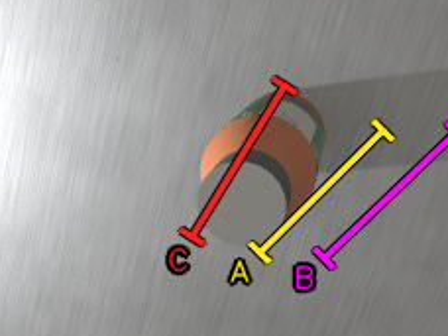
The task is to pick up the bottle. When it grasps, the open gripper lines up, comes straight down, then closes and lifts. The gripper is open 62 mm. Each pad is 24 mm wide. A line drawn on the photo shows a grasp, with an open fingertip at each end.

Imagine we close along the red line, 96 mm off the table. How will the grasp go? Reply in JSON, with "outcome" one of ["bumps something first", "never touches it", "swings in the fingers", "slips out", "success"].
{"outcome": "success"}
